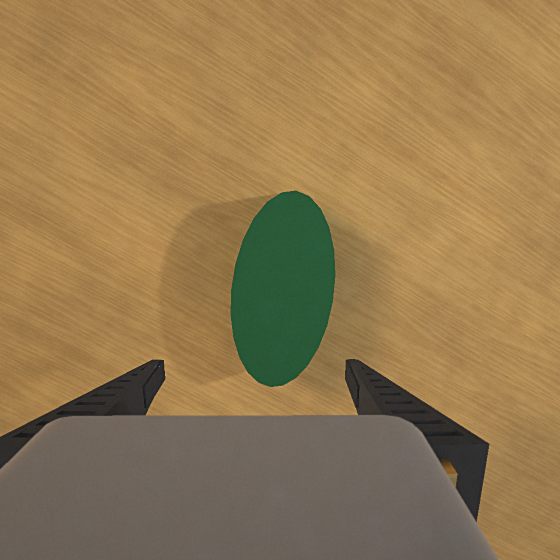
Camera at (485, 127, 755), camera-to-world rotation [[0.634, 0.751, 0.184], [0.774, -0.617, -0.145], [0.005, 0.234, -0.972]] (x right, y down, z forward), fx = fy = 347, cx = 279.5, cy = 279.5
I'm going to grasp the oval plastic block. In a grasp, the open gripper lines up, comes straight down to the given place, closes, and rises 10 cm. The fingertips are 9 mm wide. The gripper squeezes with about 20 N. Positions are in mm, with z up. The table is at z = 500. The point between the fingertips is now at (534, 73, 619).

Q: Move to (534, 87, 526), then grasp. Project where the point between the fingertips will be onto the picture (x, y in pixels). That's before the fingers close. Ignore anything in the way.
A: (279, 291)

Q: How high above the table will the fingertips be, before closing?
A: 26 mm

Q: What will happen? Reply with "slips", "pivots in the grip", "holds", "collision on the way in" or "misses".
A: holds

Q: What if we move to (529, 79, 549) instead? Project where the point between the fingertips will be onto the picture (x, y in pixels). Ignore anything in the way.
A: (263, 303)

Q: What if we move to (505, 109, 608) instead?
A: (275, 261)
